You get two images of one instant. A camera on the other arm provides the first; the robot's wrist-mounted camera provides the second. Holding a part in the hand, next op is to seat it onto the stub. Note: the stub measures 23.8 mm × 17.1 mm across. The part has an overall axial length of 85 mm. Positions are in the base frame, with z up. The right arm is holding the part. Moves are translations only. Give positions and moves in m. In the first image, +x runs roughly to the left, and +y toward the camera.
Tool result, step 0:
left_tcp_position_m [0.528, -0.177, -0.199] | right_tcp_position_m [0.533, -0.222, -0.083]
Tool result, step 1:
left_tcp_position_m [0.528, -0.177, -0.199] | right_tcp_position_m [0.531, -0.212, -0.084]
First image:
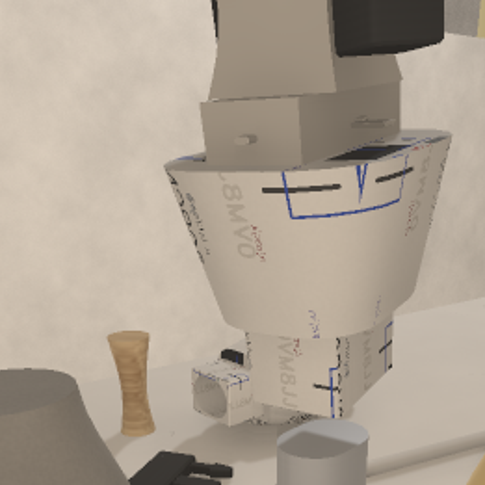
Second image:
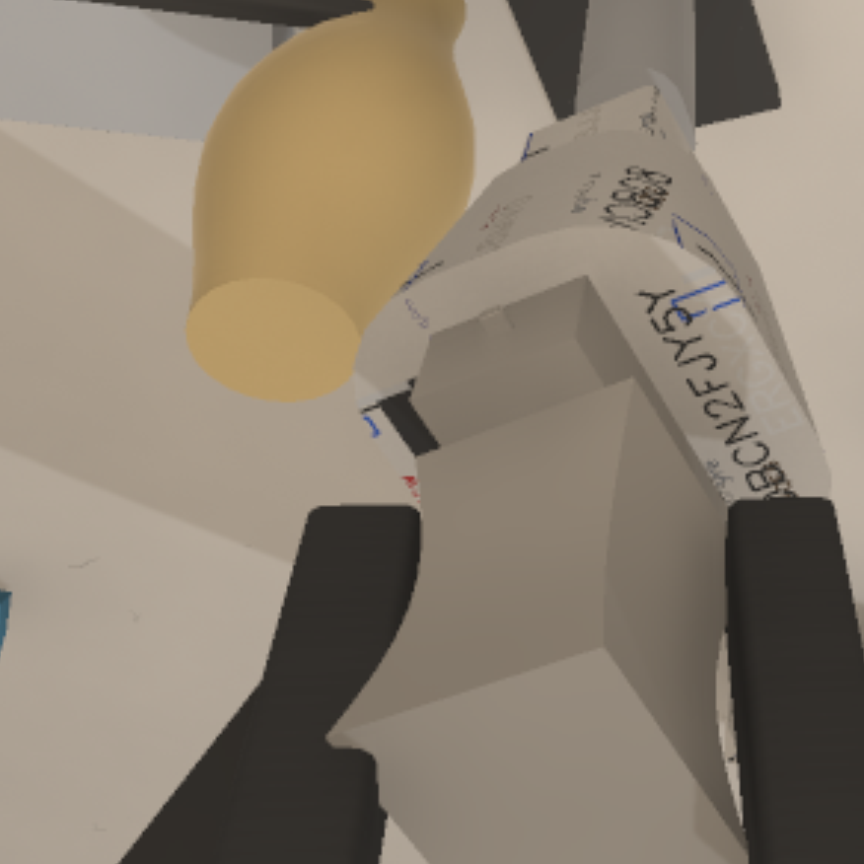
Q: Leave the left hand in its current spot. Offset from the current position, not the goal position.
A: [0.000, 0.000, 0.000]
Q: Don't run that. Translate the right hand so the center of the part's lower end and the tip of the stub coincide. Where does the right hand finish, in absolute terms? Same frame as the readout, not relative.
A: [0.531, -0.212, -0.097]
